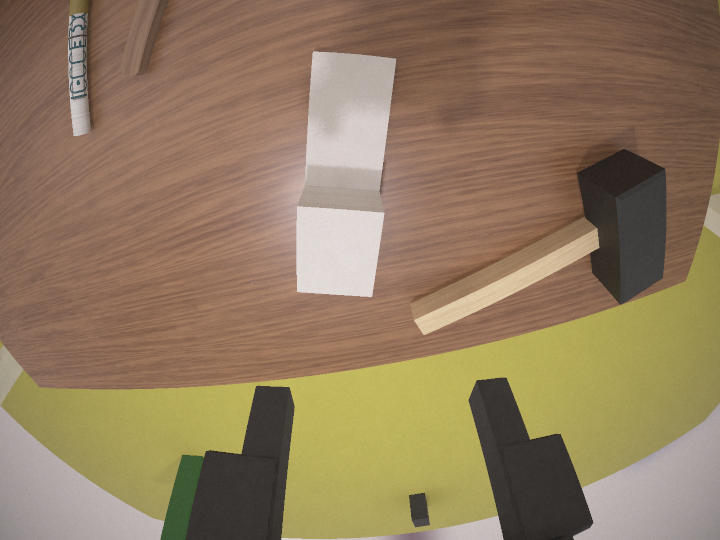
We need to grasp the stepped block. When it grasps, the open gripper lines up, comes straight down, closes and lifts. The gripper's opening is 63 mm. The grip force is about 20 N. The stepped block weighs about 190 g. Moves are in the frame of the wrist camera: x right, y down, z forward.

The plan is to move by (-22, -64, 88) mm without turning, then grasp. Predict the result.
The fingers miss it, and close on air.

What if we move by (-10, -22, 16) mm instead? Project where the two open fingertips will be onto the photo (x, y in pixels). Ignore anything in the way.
(273, 325) and (436, 323)

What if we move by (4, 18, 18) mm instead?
(313, 420) and (464, 413)

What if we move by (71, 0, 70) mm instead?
(446, 347) and (542, 339)

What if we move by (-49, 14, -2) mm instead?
(172, 418) and (333, 431)

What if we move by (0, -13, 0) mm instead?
(290, 359) and (474, 354)

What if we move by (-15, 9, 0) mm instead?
(254, 415) and (430, 414)

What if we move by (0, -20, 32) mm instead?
(305, 323) and (450, 320)

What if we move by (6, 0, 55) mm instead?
(324, 356) and (447, 352)
